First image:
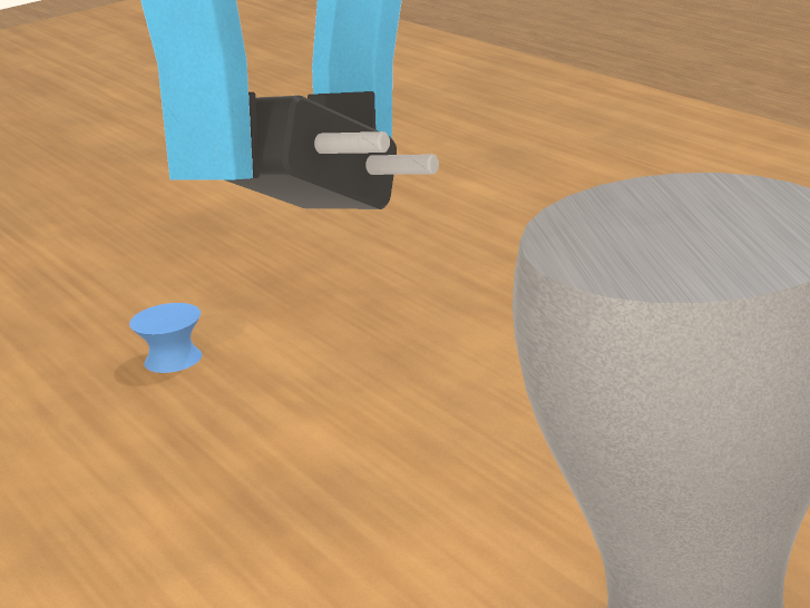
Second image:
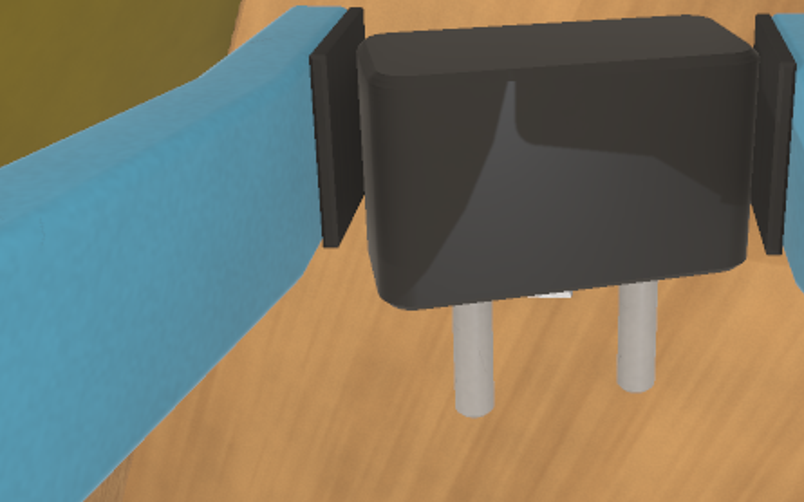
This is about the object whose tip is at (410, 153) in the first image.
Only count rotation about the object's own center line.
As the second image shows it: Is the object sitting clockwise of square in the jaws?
No
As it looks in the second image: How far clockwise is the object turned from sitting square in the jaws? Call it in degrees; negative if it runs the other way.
-17
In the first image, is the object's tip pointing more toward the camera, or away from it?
Toward
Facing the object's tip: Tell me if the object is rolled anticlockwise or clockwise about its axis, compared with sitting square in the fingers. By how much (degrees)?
Clockwise, 17 degrees
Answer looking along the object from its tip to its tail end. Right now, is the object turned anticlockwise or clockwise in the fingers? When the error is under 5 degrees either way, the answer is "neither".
Clockwise
